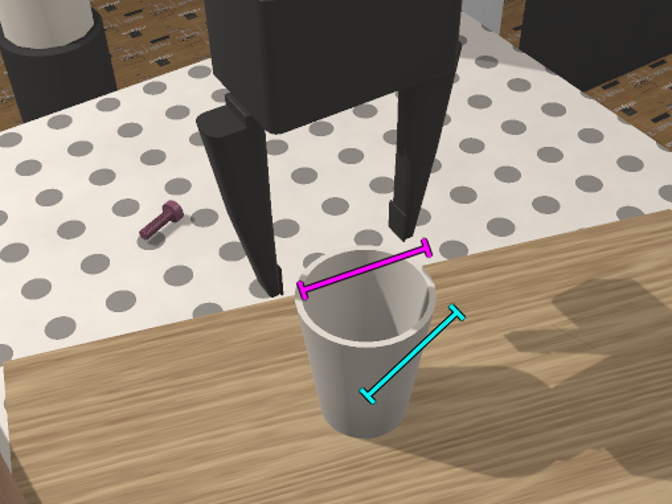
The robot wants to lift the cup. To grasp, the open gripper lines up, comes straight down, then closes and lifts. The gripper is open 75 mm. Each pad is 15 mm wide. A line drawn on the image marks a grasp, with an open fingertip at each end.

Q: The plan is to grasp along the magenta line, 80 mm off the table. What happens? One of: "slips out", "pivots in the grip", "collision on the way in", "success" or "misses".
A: collision on the way in
